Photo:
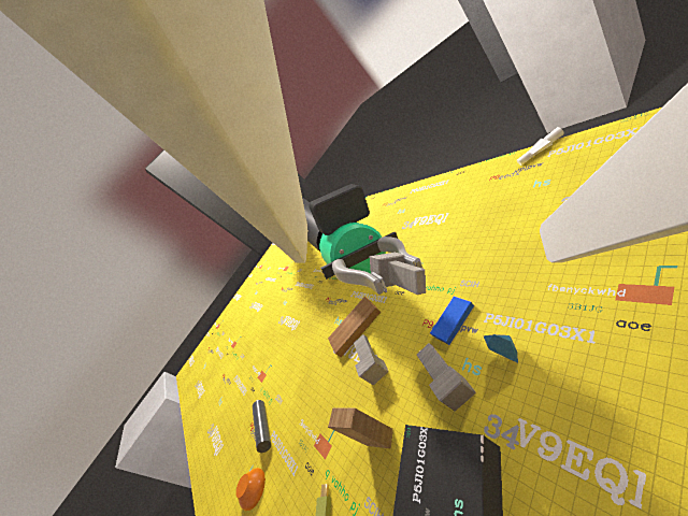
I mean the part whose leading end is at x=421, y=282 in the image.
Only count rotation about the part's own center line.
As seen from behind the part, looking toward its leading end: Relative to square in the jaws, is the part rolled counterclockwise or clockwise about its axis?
counterclockwise

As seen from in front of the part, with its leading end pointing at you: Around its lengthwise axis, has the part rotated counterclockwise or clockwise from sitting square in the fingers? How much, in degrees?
clockwise, 18°

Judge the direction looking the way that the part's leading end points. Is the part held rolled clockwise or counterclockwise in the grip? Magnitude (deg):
counterclockwise, 18°
